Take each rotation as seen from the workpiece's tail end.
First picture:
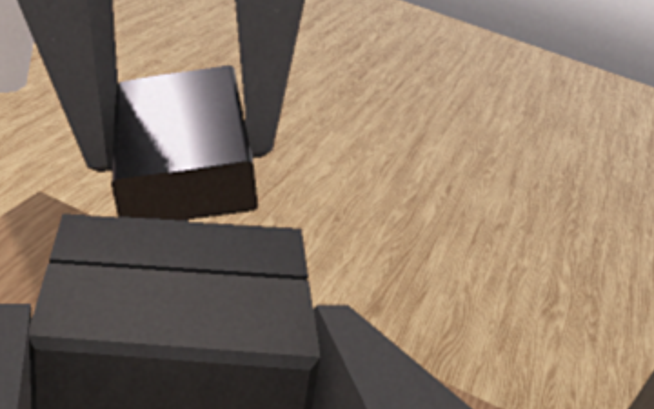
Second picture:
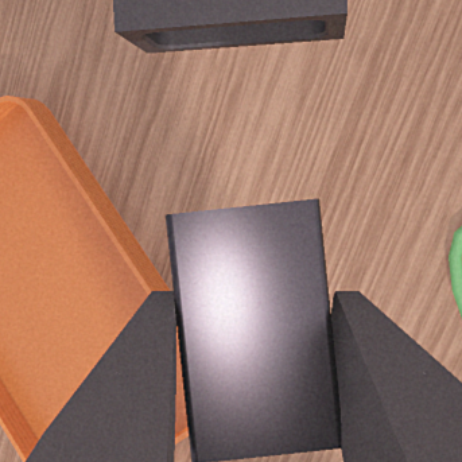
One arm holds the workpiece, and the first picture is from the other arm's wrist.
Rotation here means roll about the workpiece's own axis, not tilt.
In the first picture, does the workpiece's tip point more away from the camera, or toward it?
Toward
